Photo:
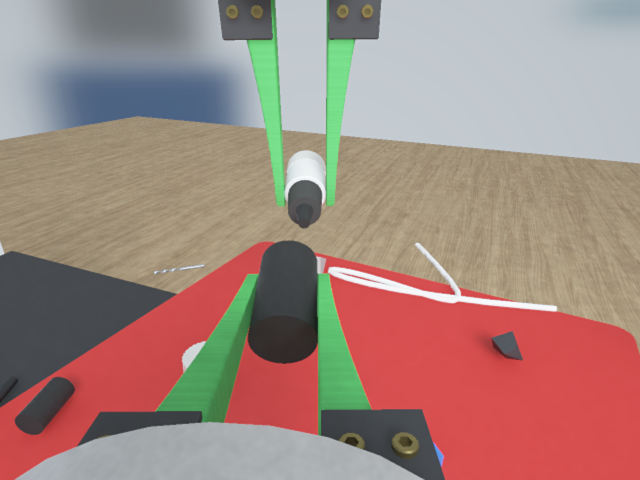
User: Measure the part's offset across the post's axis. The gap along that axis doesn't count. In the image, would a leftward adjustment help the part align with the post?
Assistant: No
